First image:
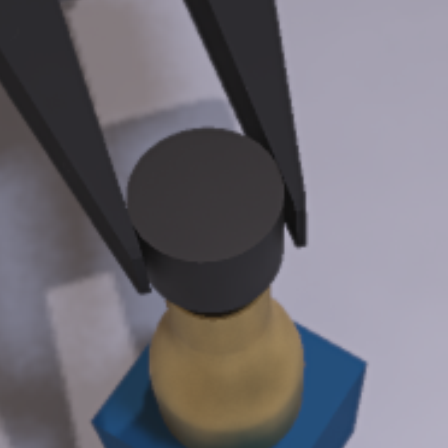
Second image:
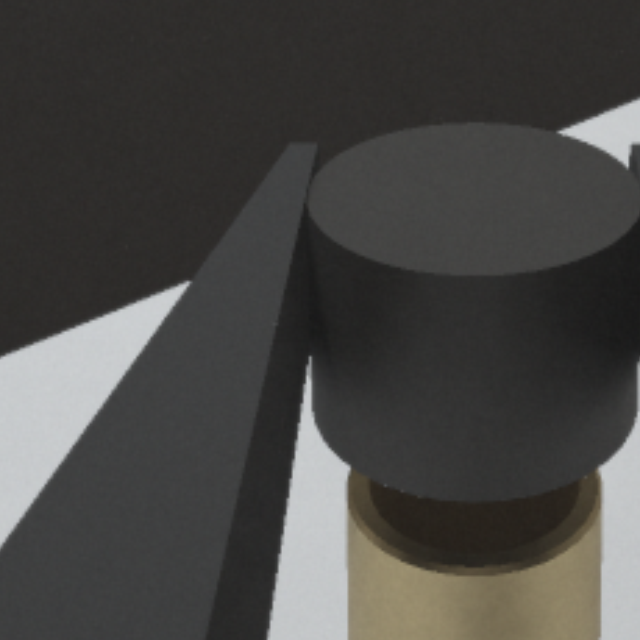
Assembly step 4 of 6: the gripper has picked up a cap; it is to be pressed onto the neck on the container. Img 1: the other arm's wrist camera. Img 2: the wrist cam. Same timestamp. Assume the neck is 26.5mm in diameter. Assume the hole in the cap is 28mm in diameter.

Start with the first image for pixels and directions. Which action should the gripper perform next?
It's lined up and straight, so push it straight on.
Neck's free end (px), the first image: (214,269)
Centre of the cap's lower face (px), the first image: (212,248)
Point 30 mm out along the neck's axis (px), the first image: (205,197)
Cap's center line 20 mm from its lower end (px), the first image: (205,199)
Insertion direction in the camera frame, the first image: [0.02, 0.38, 0.93]
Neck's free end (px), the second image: (474,479)
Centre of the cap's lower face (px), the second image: (474,395)
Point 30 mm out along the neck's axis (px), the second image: (474,207)
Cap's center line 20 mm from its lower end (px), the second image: (475,212)
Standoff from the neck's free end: 9 mm
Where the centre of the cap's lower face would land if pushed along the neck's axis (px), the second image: (474,479)
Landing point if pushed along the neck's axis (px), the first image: (214,269)
